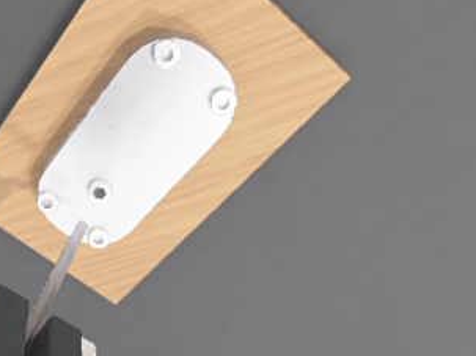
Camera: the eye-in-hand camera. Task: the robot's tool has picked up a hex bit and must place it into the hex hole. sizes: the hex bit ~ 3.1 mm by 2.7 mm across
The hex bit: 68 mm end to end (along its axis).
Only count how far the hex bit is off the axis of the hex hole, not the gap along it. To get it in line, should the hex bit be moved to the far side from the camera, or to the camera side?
To the camera side, 4.8 mm.

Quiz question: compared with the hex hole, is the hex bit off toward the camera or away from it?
Away from it

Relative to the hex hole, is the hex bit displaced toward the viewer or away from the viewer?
Away from the viewer

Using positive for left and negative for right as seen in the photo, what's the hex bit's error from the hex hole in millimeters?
+1.8 mm

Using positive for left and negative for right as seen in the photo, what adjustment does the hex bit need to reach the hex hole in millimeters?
-1.8 mm

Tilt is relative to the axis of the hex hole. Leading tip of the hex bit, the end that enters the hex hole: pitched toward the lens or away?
Toward the lens

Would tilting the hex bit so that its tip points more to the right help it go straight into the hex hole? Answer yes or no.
no

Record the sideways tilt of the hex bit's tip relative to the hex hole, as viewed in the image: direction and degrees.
Right, 5.7°

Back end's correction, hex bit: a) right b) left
a
